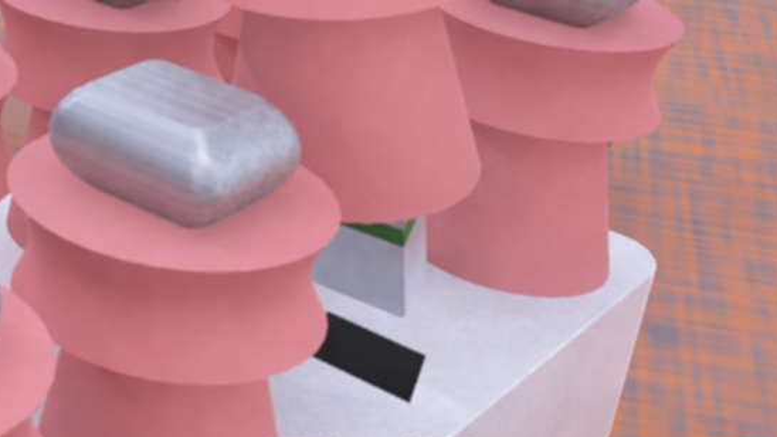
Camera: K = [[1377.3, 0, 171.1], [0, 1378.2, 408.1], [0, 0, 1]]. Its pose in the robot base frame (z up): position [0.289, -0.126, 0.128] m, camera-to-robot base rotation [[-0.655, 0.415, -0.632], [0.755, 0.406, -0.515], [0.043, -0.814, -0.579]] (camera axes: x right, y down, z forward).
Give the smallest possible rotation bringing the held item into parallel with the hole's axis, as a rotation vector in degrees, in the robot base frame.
[-5, -10, 0]
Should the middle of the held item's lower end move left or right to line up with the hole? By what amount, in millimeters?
Right, 1.3 mm
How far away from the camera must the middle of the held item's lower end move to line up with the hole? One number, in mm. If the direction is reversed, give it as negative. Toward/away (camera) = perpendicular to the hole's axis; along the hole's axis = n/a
+2.7
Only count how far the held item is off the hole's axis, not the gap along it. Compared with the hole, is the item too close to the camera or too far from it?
Too close
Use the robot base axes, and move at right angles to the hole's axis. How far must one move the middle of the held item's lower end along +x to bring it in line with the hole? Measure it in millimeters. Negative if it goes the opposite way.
-3.0
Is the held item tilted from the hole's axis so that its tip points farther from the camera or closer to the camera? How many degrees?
Farther, 5.9 degrees
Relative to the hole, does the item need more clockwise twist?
No.
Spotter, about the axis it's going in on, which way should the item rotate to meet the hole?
Counterclockwise
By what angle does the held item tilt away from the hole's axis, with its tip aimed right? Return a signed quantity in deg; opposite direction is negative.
+8.8
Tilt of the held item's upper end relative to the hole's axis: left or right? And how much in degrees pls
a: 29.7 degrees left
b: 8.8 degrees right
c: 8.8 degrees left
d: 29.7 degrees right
c
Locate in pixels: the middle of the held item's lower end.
[353, 270]
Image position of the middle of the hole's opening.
[353, 348]
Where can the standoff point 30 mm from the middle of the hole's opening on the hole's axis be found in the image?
[385, 125]
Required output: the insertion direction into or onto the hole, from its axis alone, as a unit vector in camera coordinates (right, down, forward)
[-0.04, 0.81, 0.58]
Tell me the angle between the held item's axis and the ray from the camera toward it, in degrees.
55.6 degrees
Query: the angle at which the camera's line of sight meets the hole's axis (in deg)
57.8 degrees
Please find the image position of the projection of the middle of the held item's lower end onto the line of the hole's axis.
[365, 261]
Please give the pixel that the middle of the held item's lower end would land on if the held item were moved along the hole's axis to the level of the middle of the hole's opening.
[341, 359]
